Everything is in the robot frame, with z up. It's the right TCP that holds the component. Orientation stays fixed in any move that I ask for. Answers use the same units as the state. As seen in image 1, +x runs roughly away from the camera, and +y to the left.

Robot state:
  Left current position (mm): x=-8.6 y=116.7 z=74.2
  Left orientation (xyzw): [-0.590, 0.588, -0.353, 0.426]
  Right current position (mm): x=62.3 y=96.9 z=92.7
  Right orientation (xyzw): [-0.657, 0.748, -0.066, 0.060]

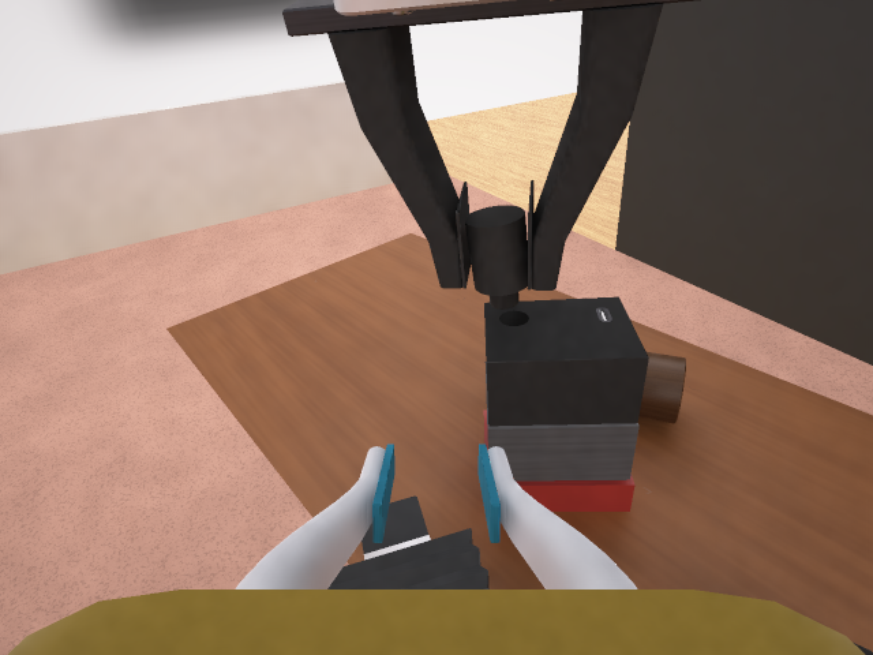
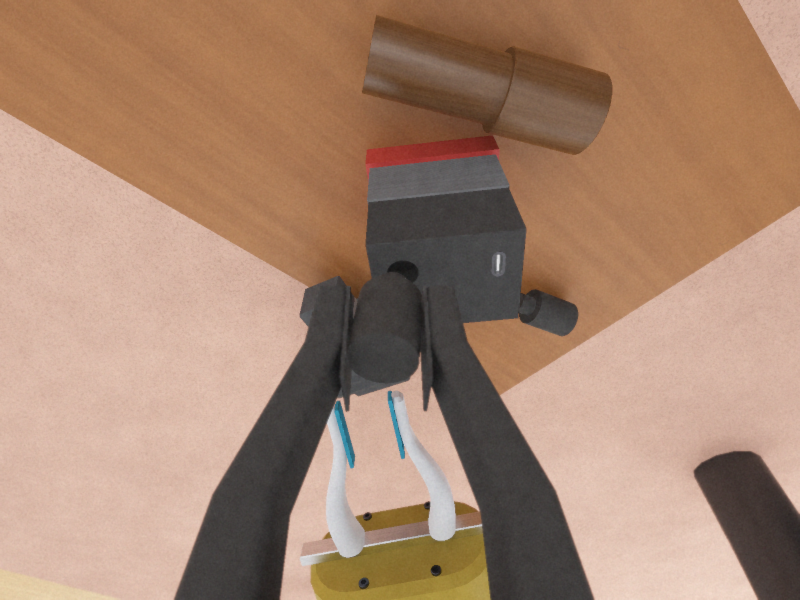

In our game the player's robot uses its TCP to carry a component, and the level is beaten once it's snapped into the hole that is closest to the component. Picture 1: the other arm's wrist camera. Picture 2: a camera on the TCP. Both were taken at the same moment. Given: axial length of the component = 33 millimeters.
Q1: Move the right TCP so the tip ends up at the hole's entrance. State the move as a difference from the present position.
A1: x=-0.8 y=-3.3 z=-6.5

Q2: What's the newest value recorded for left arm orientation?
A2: [-0.590, 0.588, -0.353, 0.426]

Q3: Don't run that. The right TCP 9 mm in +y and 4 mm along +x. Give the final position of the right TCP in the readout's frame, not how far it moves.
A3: x=66.3 y=105.9 z=92.7
